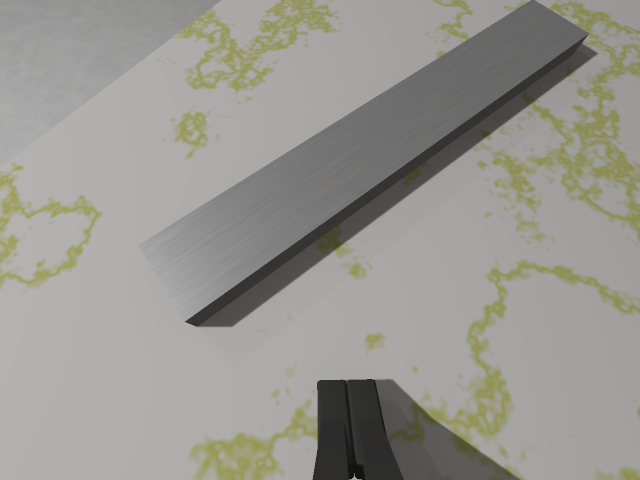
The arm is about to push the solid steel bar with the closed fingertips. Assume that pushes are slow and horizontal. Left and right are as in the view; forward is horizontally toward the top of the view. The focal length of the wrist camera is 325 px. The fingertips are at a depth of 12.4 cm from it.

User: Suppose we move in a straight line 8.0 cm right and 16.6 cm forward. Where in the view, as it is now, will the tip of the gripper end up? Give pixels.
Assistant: (474, 72)

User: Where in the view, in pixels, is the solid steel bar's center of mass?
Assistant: (396, 132)

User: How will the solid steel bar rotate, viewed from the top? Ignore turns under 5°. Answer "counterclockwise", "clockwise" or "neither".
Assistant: counterclockwise
